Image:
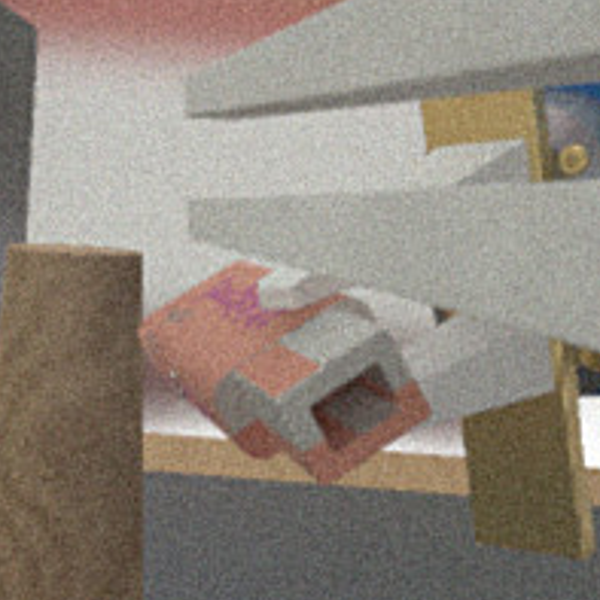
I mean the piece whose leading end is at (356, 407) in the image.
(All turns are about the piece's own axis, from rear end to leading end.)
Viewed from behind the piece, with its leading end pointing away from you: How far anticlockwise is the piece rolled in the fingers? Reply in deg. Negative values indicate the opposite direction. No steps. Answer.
-21
